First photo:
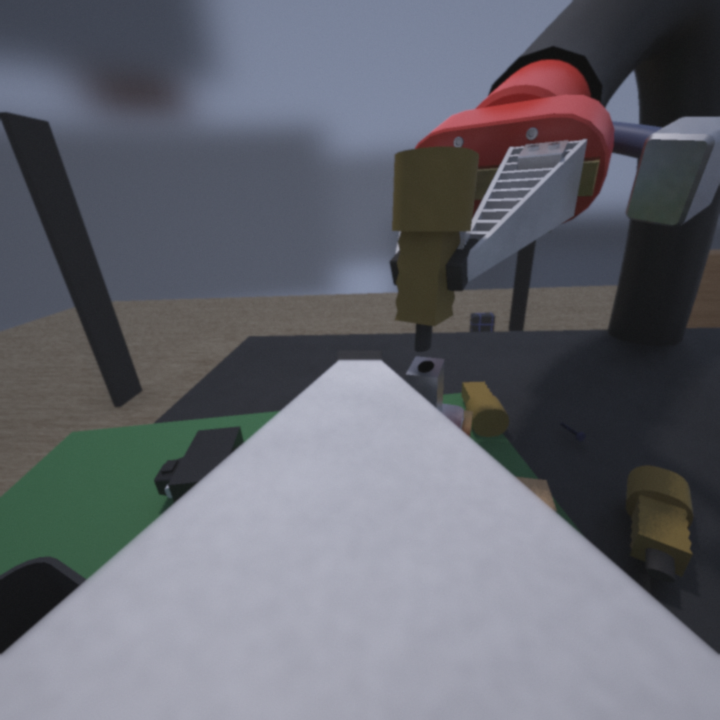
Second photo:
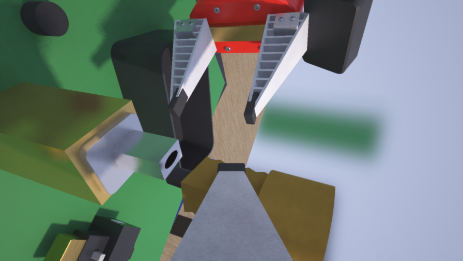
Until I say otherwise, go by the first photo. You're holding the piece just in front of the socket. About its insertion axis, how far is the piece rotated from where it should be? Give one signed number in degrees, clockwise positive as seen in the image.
+11°
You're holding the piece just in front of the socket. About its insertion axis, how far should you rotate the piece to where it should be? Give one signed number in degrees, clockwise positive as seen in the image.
-11°
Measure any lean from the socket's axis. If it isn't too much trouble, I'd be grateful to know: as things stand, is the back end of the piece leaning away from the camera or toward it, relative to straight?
Away
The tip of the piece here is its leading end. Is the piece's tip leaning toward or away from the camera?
It's leaning toward the camera.
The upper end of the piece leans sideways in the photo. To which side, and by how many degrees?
Right, 3°
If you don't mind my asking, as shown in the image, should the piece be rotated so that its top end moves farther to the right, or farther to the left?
Its top end should move 3° farther to the left.
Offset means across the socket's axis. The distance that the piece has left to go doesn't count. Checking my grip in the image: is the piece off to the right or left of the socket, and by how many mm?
Left, 1.4 mm
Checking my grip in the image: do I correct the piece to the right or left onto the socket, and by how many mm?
Right, 1.4 mm
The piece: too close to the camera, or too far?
Too far
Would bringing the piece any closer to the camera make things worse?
No
